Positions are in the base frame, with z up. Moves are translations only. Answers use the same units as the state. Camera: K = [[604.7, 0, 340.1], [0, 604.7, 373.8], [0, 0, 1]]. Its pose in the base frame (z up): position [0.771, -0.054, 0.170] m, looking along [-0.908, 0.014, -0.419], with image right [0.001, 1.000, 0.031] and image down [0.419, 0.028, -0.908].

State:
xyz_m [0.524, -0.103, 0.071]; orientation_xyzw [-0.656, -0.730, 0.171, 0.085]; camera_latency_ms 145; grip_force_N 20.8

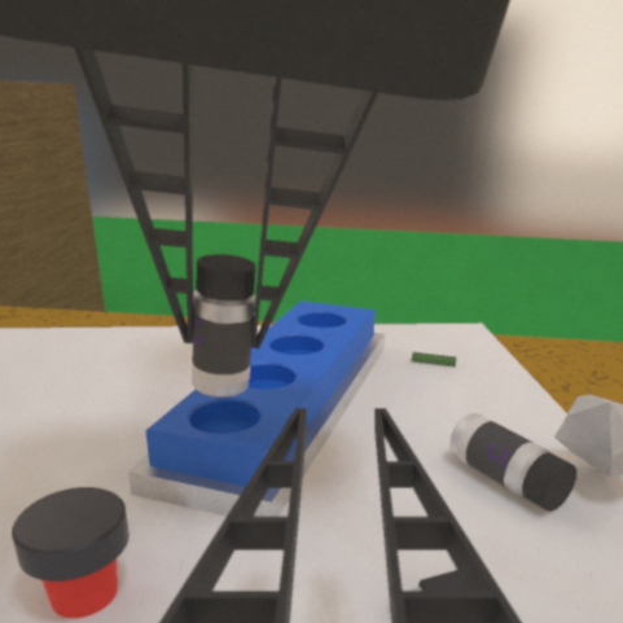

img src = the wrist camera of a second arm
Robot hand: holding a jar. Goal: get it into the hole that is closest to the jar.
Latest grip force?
20.8 N

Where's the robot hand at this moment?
[0.524, -0.103, 0.071]

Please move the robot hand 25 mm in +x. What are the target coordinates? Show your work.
Now at [0.524, -0.103, 0.071]
Move by [0.025, 0.000, 0.000]
x: 0.524 + 0.025 = 0.549
y: -0.103 + 0.000 = -0.103
z: 0.071 + 0.000 = 0.071
Answer: [0.549, -0.103, 0.071]
